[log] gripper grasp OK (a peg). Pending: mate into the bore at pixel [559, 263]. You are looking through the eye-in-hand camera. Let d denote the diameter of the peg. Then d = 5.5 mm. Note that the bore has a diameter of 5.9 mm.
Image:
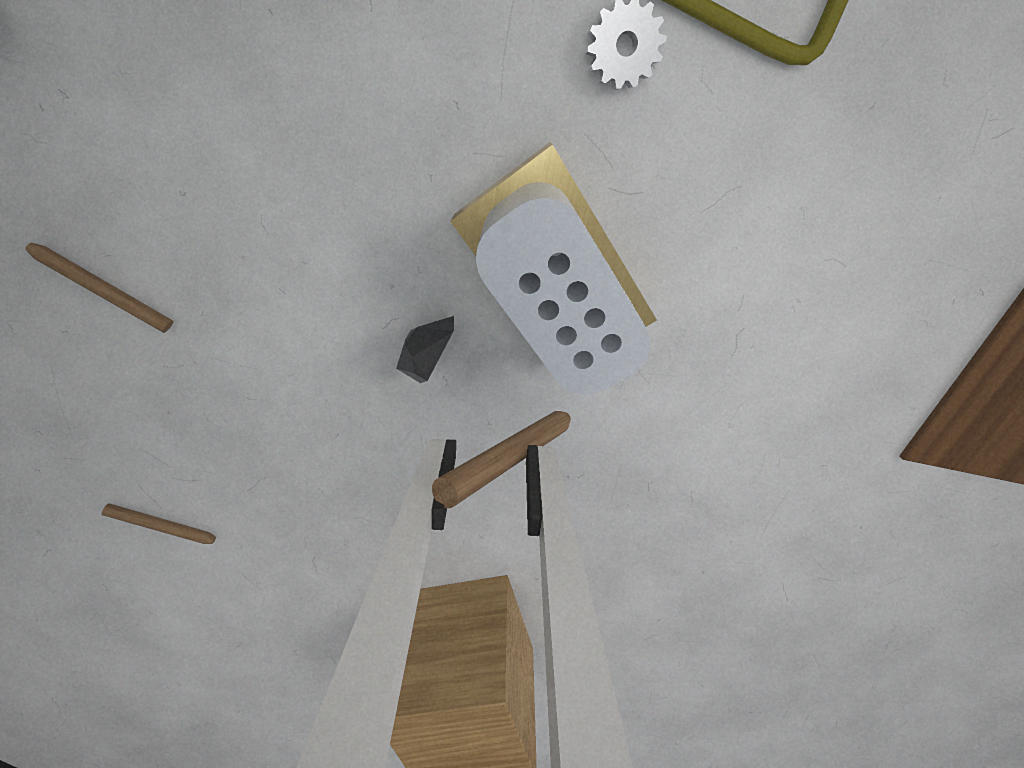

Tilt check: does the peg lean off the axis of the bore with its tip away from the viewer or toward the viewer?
Away
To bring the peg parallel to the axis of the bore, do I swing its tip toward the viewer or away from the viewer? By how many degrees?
Toward, 21°
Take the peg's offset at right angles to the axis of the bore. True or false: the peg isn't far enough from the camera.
False
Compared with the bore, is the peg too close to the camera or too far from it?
Too far
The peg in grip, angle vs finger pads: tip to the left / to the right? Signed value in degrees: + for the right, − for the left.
32
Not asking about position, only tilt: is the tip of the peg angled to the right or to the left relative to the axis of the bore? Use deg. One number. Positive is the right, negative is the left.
27
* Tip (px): (564,418)
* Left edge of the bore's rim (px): (547,266)
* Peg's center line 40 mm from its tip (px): (470,476)
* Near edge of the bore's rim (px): (557,252)
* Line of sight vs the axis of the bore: 16°
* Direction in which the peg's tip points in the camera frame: [0.51, -0.21, 0.83]
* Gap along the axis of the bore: 24.8 mm
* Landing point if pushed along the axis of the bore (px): (557,372)
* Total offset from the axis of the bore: 31.7 mm
